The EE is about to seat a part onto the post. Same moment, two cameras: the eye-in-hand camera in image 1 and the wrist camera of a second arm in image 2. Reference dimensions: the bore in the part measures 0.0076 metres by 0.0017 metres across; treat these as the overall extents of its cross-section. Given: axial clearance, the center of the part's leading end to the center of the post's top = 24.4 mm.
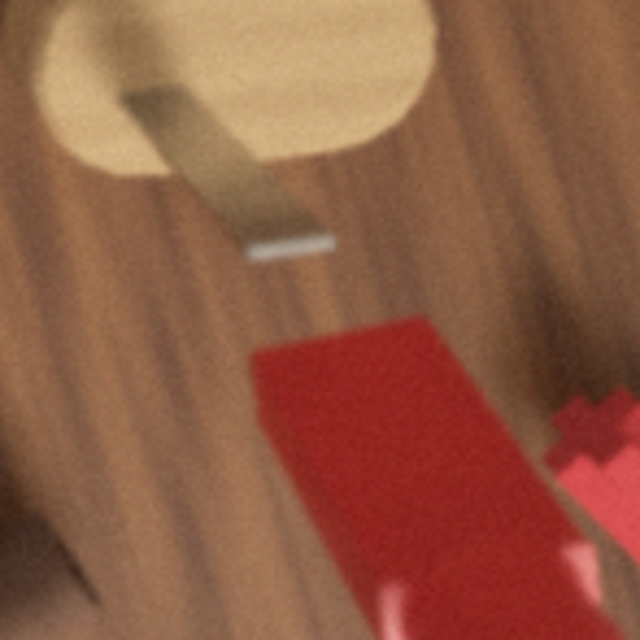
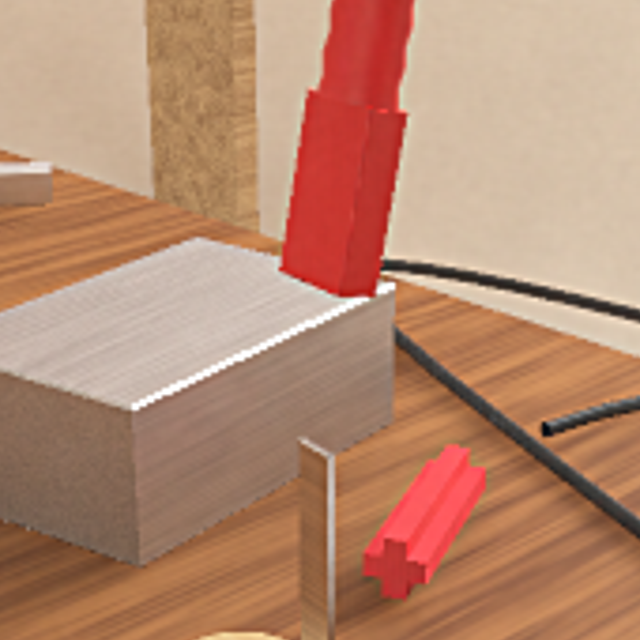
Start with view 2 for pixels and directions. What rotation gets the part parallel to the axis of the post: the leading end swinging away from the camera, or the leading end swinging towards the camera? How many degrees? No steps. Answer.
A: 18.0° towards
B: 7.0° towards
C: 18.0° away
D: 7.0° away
D
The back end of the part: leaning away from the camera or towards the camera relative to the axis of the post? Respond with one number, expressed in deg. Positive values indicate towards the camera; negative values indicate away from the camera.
-7.0
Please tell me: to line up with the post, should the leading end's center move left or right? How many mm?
left, 1 mm
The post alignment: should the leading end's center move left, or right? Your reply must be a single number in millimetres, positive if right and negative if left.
-1
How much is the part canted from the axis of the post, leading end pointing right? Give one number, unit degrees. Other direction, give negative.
-9.4
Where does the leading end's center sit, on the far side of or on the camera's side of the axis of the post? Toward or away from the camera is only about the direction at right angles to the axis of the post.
camera's side
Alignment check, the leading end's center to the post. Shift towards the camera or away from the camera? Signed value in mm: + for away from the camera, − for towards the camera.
5
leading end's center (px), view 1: (341, 368)
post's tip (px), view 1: (291, 249)
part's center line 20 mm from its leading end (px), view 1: (467, 571)
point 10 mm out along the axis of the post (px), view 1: (336, 297)
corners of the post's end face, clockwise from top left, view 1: (247, 248), (334, 236), (336, 249), (248, 262)
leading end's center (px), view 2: (326, 284)
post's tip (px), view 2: (316, 445)
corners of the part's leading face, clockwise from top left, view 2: (277, 271), (315, 271), (377, 297), (338, 298)
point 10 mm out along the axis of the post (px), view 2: (316, 377)
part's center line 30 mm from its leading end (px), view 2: (366, 43)
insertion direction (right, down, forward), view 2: [-0.03, 0.88, 0.47]
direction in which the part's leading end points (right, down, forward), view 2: [-0.18, 0.92, 0.34]
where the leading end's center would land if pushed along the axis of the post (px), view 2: (327, 460)
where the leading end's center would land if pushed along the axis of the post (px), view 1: (231, 239)
